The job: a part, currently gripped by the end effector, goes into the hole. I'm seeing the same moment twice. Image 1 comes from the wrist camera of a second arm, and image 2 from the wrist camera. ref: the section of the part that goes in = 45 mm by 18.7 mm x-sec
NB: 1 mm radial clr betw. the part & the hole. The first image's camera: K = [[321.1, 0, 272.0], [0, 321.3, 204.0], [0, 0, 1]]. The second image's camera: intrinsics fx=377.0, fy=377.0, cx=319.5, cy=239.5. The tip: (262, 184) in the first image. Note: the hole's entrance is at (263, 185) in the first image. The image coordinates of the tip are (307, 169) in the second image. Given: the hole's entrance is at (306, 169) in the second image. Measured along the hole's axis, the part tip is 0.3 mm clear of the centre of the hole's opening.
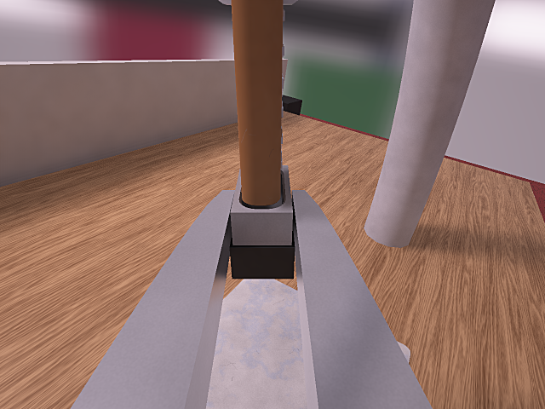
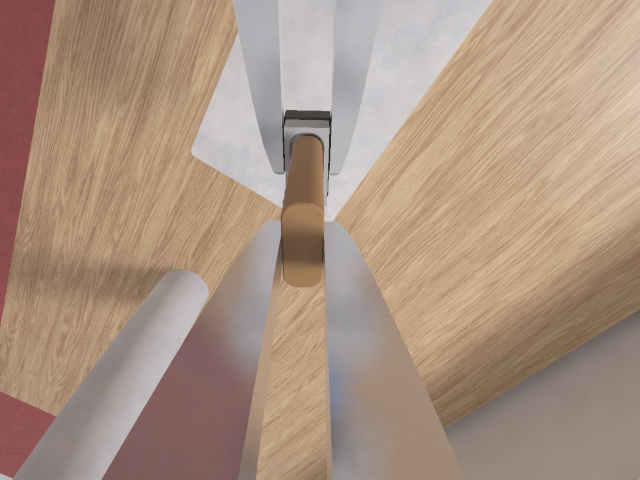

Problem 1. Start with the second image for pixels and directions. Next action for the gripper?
It's lined up and straight, so slide it straight in.
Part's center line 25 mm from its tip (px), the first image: (261, 139)
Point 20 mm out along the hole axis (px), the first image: (262, 149)
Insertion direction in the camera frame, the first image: [0.00, 0.87, 0.50]
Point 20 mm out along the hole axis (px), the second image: (305, 181)
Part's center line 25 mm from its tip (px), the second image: (306, 184)
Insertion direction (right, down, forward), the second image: [-0.01, -0.53, 0.85]
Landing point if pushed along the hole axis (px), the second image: (307, 169)
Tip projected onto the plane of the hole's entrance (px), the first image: (262, 185)
